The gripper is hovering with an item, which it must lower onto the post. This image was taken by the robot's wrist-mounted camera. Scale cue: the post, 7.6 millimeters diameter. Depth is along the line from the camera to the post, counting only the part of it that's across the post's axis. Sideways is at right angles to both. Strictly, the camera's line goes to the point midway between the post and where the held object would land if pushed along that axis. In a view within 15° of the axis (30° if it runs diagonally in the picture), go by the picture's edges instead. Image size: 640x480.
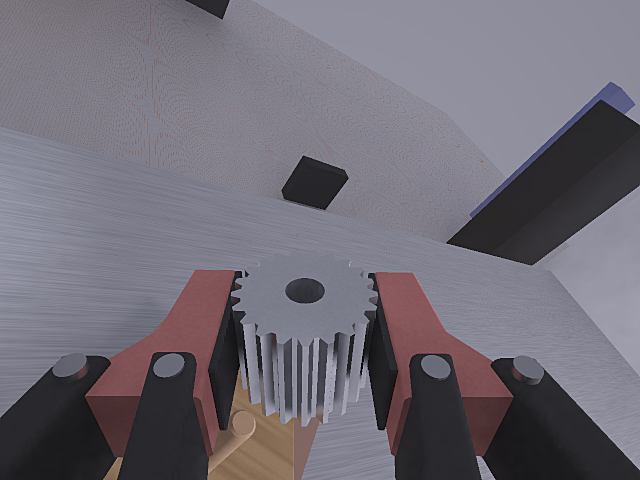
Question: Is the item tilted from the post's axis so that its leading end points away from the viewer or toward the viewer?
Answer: Away
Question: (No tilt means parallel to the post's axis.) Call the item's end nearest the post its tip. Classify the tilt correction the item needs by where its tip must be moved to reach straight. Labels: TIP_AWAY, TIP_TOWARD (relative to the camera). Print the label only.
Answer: TIP_TOWARD
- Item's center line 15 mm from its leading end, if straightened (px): (338, 334)
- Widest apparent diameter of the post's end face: 24 px
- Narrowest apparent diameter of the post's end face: 21 px
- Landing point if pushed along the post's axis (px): (255, 412)
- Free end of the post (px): (243, 422)
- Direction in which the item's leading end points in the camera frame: [-0.03, 0.84, 0.54]
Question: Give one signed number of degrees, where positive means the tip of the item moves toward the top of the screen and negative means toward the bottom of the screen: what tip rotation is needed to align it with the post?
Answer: 28
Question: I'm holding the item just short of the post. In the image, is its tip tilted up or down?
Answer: Down
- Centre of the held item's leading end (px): (303, 367)
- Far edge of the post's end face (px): (251, 415)
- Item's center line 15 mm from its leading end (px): (304, 321)
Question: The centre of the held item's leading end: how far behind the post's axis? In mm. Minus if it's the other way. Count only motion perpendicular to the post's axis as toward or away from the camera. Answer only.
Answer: 4.5
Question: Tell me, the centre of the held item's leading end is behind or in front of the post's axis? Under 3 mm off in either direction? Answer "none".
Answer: Behind
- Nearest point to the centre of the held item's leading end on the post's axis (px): (291, 376)
